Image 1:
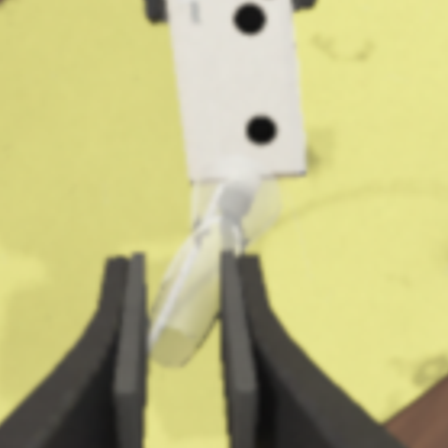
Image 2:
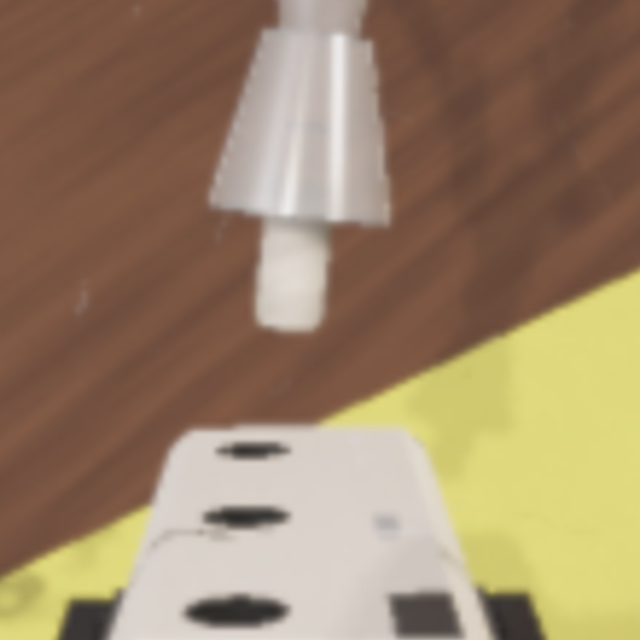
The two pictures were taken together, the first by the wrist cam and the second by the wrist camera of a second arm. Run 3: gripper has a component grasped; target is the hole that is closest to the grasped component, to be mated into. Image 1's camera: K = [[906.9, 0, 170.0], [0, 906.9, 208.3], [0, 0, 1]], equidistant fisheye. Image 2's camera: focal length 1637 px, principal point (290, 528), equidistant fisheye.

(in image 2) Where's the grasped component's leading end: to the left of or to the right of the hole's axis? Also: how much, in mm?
3.4 mm right
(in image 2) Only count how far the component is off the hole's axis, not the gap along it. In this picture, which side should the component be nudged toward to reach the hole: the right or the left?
It should be nudged toward the left.
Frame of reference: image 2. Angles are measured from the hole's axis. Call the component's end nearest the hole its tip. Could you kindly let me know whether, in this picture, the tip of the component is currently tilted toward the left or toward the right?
The tip is tilted toward the left.
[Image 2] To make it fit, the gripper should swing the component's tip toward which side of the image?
Right
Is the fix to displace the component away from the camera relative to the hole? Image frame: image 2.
No
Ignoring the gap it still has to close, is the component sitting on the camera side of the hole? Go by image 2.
No
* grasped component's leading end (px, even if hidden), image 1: (246, 177)
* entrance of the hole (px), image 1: (261, 130)
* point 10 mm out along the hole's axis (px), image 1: (259, 143)
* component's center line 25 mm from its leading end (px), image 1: (222, 229)
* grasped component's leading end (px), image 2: (287, 325)
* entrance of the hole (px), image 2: (253, 450)
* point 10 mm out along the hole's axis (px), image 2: (251, 342)
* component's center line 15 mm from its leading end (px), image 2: (303, 167)
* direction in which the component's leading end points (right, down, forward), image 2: [-0.10, 0.97, 0.23]
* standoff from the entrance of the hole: 10.6 mm
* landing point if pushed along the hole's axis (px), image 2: (288, 434)
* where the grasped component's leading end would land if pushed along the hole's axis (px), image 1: (248, 161)
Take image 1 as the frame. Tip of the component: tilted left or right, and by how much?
Right by 6°
